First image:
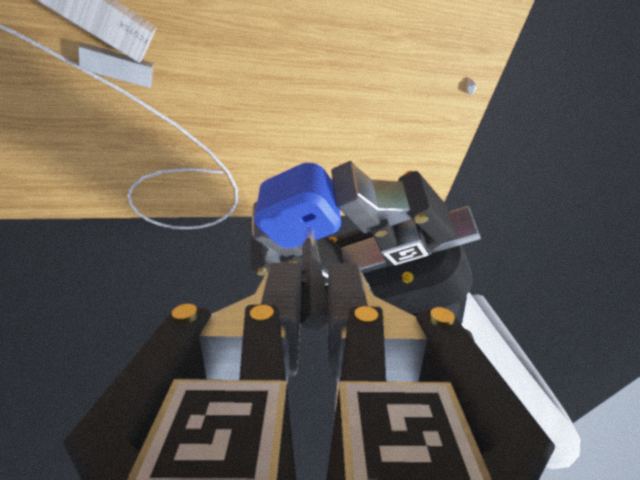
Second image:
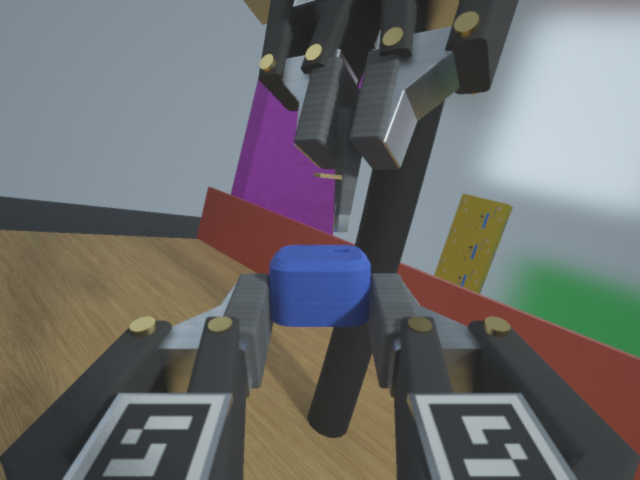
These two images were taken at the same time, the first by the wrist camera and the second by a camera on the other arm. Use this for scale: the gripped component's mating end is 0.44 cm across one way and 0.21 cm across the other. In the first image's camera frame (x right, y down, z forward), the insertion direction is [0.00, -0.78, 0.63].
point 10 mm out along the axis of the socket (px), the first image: [307, 243]
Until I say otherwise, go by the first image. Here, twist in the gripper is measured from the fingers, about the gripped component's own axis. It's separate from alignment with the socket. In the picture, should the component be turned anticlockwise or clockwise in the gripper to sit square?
anticlockwise
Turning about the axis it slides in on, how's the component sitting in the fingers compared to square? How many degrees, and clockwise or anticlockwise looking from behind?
28 degrees clockwise
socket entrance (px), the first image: [308, 218]
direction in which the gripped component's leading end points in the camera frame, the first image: [-0.08, -0.75, 0.66]
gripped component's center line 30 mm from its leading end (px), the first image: [315, 320]
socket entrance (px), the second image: [339, 250]
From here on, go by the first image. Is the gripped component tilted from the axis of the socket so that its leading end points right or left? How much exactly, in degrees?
left, 5°
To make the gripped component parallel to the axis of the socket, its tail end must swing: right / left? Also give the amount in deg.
left, 5°
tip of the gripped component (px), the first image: [308, 230]
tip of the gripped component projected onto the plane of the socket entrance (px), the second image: [339, 250]
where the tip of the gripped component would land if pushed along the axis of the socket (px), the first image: [308, 218]
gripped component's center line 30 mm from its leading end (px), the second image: [353, 112]
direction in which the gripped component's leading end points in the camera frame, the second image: [-0.10, 0.97, 0.21]
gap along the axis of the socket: 5 mm
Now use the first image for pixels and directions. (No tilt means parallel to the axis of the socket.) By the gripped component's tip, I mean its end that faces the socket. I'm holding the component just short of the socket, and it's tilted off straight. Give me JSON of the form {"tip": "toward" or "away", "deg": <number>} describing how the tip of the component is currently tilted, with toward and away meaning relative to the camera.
{"tip": "away", "deg": 3}
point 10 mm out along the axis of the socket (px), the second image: [339, 213]
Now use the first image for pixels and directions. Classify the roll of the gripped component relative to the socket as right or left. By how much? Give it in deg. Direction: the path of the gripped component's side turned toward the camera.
left, 31°
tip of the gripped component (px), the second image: [340, 231]
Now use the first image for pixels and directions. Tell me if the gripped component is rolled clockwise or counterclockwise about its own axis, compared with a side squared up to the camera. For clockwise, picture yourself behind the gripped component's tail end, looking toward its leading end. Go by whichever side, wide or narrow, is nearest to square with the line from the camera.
clockwise
